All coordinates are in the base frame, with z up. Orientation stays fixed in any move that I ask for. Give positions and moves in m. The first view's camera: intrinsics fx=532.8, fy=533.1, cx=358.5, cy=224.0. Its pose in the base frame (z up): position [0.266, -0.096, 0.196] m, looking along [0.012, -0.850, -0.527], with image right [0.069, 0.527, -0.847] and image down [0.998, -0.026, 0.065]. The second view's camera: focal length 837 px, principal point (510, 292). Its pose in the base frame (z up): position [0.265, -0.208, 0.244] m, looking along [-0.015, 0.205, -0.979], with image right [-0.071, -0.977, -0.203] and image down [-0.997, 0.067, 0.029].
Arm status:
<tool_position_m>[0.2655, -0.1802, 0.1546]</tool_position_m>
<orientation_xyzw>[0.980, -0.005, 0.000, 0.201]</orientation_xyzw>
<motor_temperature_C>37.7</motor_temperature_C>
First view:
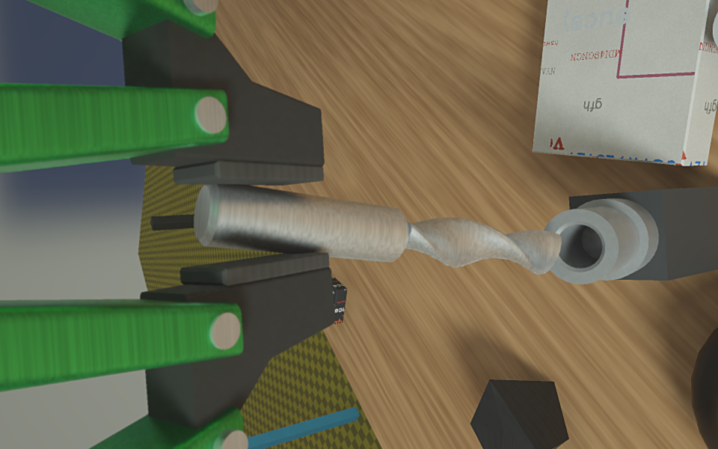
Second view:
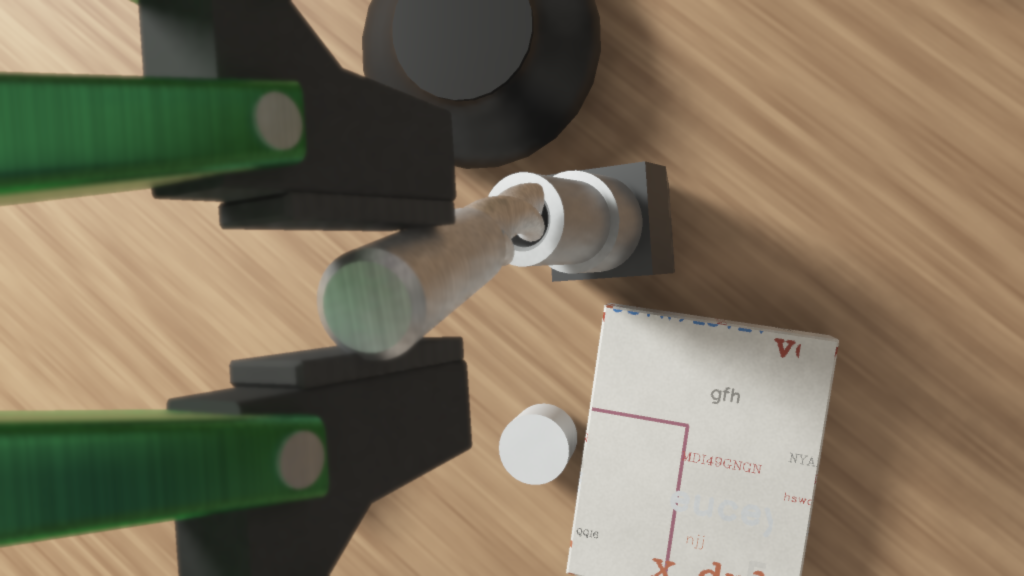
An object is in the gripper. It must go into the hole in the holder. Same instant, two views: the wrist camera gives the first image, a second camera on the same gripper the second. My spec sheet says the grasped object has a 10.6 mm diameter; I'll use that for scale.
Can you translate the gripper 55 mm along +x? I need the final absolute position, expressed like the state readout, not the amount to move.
[0.3205, -0.1802, 0.1546]
